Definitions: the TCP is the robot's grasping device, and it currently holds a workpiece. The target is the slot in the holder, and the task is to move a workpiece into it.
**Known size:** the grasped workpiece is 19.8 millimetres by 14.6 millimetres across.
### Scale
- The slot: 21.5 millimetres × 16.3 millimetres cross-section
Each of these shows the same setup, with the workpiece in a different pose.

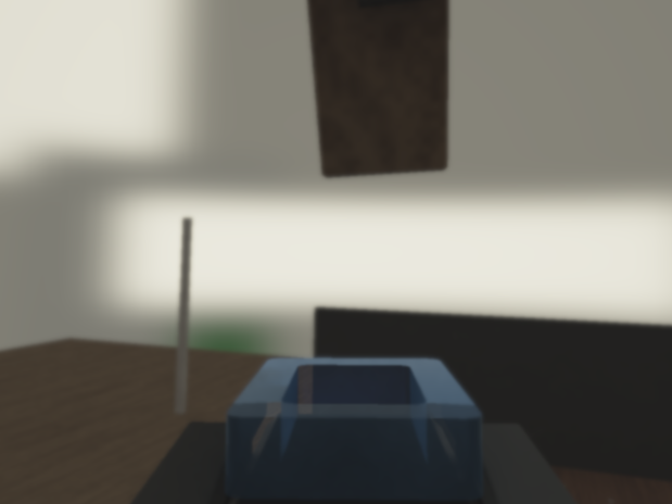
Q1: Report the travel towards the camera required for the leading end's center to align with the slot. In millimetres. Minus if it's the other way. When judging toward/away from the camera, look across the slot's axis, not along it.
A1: -1
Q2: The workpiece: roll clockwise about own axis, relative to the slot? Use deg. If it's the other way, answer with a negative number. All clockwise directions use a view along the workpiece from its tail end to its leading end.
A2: -1
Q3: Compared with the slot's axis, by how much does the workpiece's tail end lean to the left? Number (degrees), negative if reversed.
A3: 3
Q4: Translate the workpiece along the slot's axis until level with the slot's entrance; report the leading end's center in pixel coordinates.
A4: (380, 383)

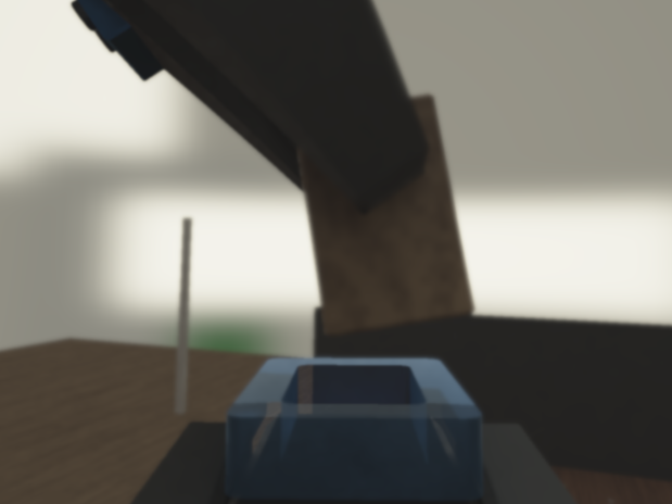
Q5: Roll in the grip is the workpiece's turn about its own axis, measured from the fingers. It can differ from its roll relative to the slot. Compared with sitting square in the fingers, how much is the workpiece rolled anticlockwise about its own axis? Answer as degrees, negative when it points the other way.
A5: 0
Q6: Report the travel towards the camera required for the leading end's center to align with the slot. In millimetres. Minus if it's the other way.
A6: -10
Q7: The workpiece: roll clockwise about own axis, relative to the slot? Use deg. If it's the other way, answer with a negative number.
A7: -1
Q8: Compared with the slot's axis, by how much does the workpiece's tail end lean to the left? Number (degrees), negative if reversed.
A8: 9
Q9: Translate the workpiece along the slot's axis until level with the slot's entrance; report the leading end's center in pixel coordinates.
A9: (393, 402)

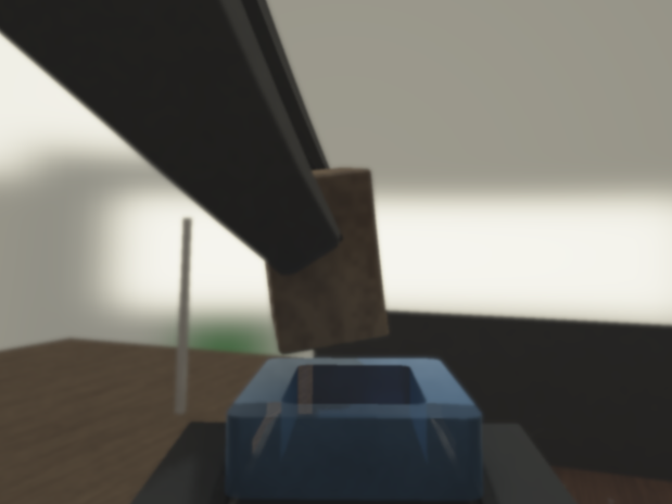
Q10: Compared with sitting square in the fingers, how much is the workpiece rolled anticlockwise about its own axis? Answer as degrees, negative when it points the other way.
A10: 12
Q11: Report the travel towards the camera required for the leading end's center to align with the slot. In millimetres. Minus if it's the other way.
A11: 10
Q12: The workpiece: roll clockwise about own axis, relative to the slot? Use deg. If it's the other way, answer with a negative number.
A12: -11
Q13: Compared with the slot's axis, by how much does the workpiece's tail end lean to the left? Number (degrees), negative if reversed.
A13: 7
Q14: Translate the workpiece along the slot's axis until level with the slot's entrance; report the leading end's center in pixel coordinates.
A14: (324, 365)

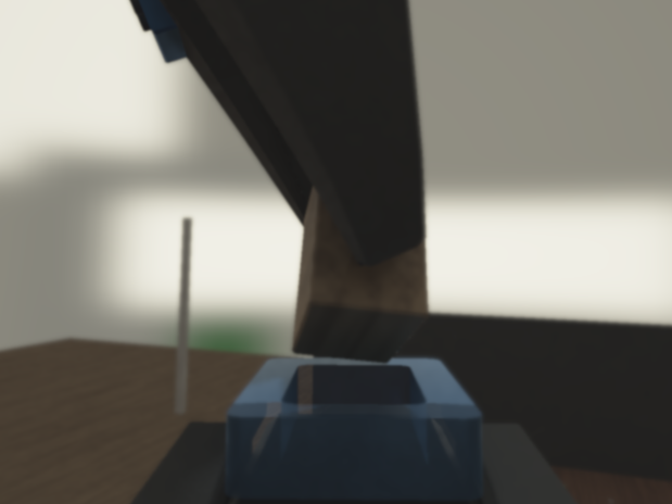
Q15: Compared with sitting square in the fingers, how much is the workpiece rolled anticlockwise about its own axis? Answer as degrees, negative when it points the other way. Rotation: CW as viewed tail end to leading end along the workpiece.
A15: -2
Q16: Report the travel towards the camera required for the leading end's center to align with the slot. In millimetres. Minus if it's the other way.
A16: 2
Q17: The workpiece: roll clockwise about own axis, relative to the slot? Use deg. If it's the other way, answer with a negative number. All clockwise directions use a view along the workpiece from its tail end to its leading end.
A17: -11
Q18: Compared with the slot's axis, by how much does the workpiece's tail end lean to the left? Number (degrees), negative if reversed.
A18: -2
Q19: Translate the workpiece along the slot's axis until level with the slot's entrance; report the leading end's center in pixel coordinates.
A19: (354, 378)

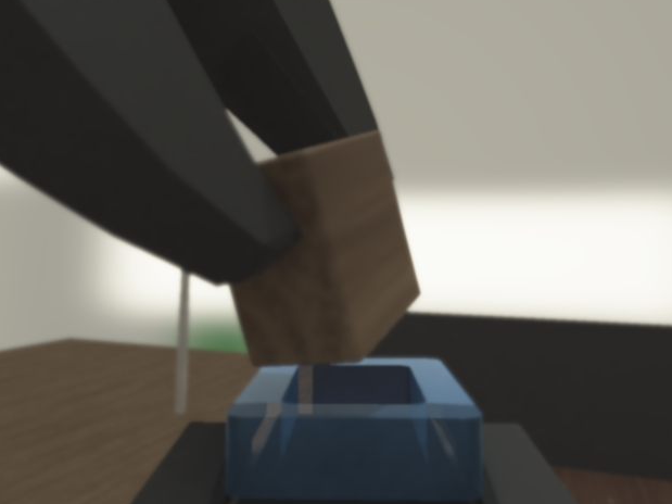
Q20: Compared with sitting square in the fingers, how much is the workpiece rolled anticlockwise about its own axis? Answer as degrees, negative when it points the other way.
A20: 0
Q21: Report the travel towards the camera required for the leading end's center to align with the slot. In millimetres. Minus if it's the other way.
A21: -3
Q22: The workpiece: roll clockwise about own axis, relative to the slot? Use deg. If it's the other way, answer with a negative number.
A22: 28
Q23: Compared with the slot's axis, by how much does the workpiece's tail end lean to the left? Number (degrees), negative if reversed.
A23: 15
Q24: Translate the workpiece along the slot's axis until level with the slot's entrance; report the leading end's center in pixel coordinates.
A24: (342, 388)
